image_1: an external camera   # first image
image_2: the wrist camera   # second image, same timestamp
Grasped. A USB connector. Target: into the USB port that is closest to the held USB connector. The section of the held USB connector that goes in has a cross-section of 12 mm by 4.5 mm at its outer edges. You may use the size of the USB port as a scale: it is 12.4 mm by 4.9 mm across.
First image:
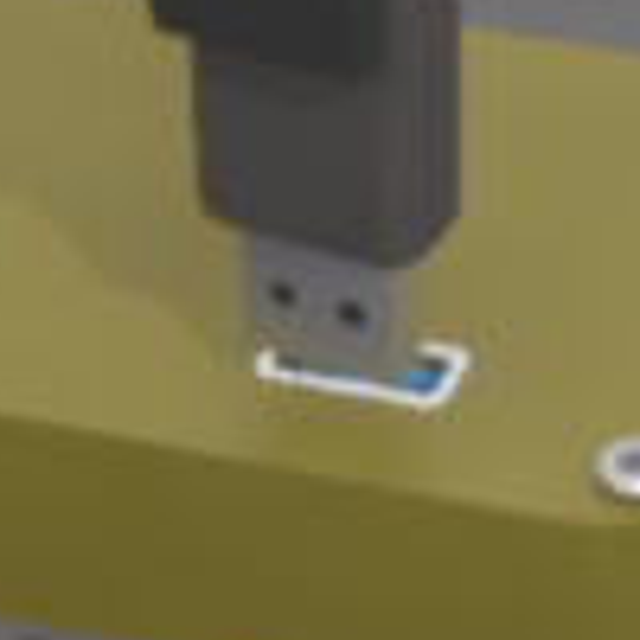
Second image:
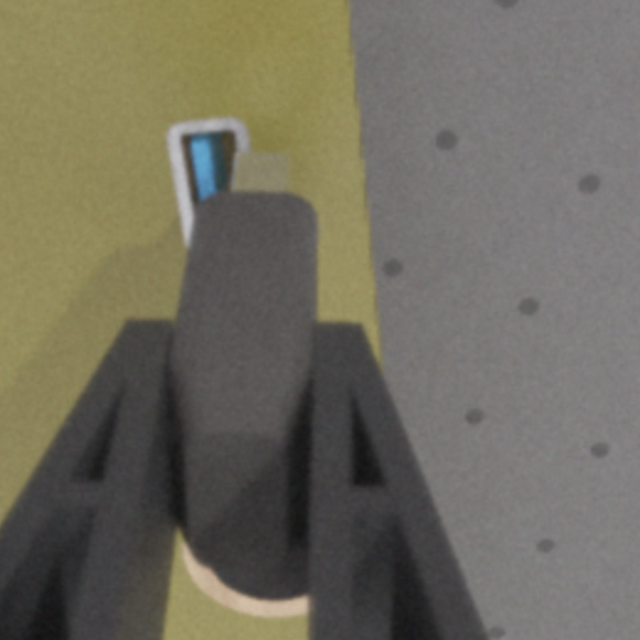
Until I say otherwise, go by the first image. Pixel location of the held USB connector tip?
(334, 353)

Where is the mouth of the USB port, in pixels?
(362, 363)

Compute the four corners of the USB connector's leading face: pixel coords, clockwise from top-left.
(273, 313), (425, 358), (396, 392), (243, 347)

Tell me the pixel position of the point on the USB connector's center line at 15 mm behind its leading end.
(328, 175)

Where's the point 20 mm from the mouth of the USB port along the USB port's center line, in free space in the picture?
(345, 129)

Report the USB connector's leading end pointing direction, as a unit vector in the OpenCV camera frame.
[-0.04, 0.77, 0.64]

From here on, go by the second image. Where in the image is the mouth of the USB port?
(216, 194)

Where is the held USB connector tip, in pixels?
(262, 214)

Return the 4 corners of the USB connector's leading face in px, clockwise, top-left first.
(235, 150), (289, 151), (288, 276), (237, 275)

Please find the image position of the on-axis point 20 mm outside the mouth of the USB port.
(204, 319)

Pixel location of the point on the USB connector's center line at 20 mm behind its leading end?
(251, 339)

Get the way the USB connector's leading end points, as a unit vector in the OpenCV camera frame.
[0.02, -0.59, 0.81]

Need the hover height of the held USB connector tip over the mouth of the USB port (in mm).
3.8

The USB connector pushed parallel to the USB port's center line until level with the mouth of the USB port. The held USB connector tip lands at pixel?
(263, 193)

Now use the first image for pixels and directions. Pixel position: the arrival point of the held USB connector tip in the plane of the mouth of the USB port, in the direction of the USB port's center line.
(337, 396)

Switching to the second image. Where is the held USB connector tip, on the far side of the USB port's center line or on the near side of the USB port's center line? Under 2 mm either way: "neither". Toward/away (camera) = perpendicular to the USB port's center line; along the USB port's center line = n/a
neither

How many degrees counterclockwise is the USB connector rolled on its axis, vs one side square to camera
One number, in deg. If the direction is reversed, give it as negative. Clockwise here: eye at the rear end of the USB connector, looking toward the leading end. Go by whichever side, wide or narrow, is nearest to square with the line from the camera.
+5

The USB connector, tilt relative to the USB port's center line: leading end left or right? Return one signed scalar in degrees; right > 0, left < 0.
+1

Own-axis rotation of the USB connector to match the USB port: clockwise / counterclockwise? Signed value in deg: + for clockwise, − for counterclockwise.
-7

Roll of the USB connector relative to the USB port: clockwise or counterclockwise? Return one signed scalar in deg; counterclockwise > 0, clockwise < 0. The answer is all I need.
-7

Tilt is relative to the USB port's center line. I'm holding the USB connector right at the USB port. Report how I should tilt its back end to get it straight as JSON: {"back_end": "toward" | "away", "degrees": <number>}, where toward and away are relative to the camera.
{"back_end": "away", "degrees": 2}

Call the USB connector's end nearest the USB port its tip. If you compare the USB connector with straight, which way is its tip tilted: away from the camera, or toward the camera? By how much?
Away from the camera, 2 degrees

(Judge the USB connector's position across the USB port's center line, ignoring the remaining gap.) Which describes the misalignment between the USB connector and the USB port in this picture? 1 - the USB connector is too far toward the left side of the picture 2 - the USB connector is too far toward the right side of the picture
2

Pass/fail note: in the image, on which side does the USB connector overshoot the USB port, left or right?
Right
